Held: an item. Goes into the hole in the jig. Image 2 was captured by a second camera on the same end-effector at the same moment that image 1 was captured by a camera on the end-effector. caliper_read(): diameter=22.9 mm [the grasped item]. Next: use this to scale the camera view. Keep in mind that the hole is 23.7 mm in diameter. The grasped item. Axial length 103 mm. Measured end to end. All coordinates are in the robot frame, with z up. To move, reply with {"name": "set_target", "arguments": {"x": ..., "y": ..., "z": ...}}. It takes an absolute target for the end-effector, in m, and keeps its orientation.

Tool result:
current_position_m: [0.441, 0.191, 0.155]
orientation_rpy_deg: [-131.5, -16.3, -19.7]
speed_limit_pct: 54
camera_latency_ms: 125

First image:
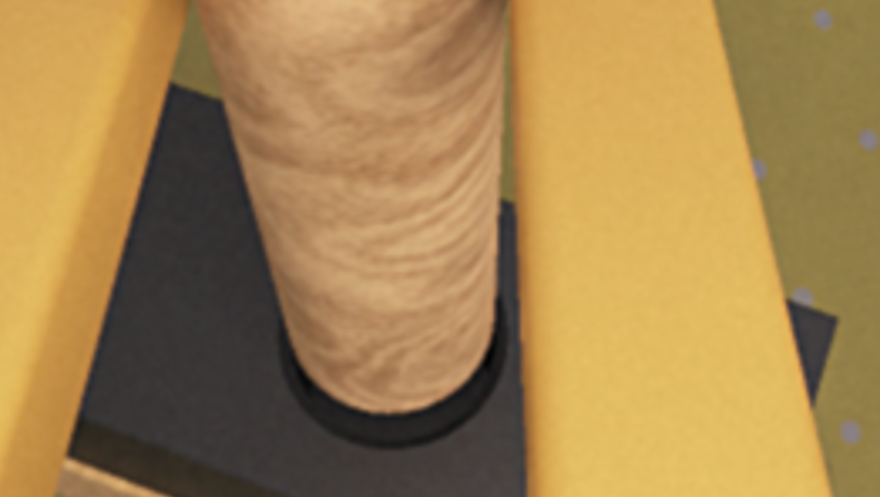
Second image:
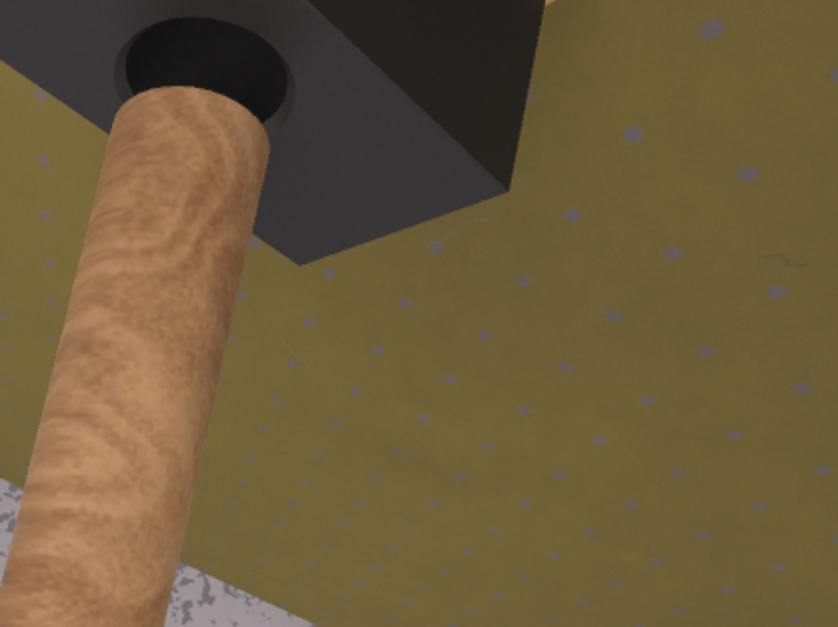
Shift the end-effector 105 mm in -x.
{"name": "set_target", "arguments": {"x": 0.336, "y": 0.191, "z": 0.155}}
